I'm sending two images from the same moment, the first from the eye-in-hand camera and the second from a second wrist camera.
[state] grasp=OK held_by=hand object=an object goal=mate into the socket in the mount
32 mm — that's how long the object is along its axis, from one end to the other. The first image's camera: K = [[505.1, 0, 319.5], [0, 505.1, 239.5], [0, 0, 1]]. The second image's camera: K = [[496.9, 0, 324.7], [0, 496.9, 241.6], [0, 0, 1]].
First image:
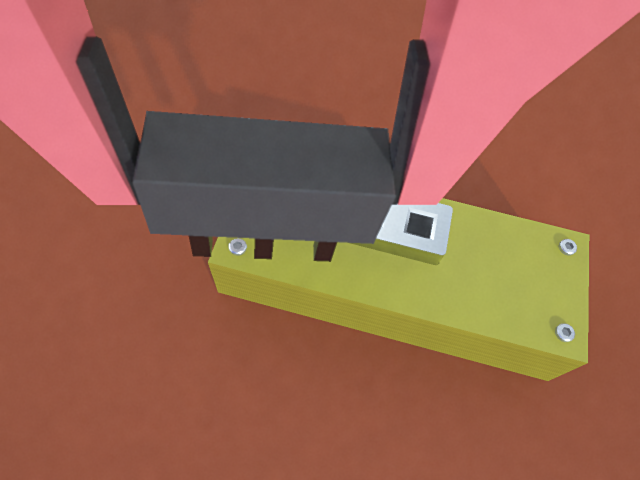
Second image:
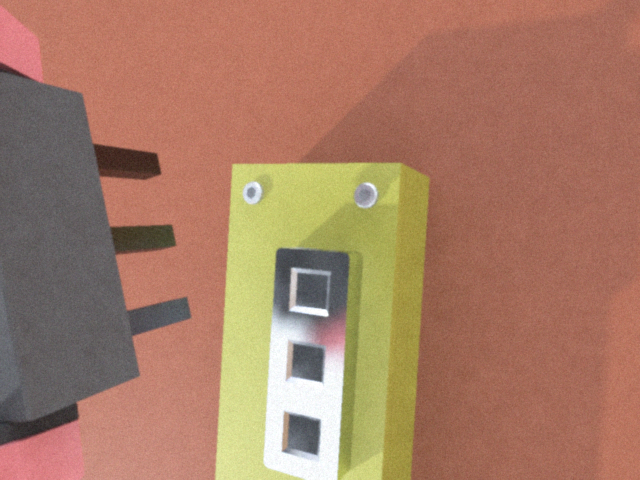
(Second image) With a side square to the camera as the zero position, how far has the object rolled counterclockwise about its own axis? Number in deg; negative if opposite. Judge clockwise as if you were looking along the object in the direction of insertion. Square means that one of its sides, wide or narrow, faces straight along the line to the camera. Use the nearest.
+9
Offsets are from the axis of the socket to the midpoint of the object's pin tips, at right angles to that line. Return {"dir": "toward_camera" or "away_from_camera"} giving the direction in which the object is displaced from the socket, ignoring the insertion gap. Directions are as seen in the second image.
{"dir": "away_from_camera"}
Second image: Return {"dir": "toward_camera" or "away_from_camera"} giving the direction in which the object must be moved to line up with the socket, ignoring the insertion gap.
{"dir": "toward_camera"}
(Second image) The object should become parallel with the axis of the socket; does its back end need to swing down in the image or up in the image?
Up
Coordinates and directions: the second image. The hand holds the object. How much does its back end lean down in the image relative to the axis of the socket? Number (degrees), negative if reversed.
+4
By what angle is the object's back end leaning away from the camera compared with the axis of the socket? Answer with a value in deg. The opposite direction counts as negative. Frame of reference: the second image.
-1
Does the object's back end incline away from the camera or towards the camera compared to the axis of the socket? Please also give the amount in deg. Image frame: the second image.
1° towards
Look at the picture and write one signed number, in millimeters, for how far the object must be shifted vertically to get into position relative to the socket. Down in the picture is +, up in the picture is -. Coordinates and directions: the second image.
+24 mm
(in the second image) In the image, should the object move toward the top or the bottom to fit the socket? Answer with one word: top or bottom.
bottom
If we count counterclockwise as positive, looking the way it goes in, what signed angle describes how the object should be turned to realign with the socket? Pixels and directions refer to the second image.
-16°
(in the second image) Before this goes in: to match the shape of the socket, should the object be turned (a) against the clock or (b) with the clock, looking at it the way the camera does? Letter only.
b
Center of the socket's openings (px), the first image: (371, 210)
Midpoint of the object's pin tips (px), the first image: (263, 251)
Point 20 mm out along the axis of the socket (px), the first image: (386, 160)
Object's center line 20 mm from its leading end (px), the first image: (266, 197)
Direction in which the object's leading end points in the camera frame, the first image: [-0.13, 0.47, 0.87]
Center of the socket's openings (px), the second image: (305, 363)
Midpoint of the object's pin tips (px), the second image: (166, 237)
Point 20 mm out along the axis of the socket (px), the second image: (232, 397)
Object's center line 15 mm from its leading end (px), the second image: (90, 242)
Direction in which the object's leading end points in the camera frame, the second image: [0.40, -0.06, 0.92]
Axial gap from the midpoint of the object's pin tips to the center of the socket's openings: 10 mm
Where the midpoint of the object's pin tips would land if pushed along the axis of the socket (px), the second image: (206, 238)
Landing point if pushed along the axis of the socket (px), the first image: (265, 271)
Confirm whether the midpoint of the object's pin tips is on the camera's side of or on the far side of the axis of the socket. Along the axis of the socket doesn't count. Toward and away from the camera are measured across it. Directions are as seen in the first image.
Camera's side
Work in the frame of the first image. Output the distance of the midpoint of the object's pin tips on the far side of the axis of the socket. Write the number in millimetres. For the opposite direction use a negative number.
-19
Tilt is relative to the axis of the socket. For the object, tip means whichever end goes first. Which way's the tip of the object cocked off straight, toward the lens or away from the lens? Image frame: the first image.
Toward
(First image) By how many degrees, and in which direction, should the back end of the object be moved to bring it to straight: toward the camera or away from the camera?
2°, toward the camera
